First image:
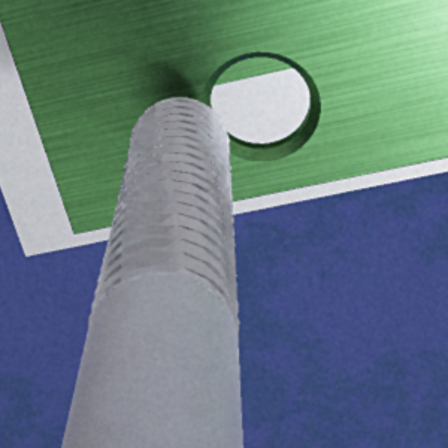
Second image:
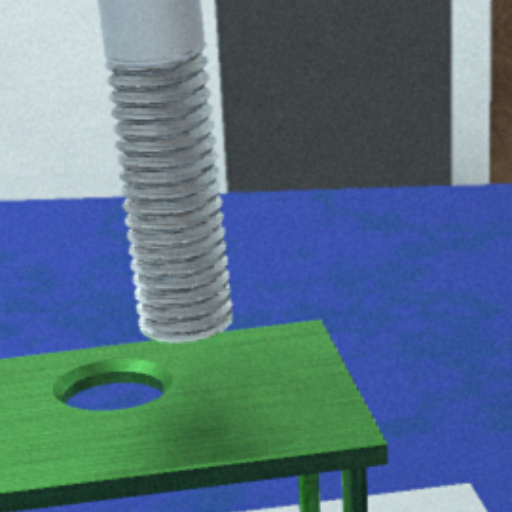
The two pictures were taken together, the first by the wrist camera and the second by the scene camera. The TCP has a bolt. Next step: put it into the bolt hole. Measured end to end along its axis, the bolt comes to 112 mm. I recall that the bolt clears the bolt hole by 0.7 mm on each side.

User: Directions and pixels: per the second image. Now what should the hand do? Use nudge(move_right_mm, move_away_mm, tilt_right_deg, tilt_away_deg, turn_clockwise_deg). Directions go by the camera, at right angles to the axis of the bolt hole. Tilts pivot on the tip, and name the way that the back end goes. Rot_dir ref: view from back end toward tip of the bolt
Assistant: nudge(-16.4, 1.2, 2, 1, 0)
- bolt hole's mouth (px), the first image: (260, 107)
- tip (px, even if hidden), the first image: (180, 141)
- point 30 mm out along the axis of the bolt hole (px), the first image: (265, 179)
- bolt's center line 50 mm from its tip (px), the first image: (166, 299)
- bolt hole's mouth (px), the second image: (112, 384)
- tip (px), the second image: (186, 324)
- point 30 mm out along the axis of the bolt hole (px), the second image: (99, 250)
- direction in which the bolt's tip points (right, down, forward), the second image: [0.13, 0.87, 0.48]
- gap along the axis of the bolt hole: 12.5 mm
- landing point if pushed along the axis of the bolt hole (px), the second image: (190, 379)
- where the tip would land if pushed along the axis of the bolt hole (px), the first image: (184, 114)
